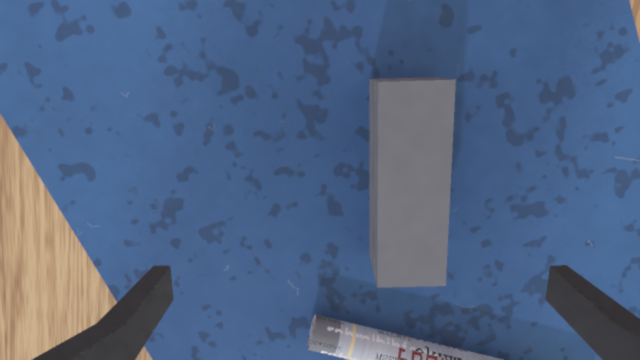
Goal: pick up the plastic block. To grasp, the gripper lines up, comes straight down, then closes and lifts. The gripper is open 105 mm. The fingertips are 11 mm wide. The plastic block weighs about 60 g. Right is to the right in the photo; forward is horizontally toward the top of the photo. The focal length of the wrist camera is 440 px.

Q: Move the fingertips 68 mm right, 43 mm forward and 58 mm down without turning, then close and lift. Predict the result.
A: A finger hits the plastic block on the way in.
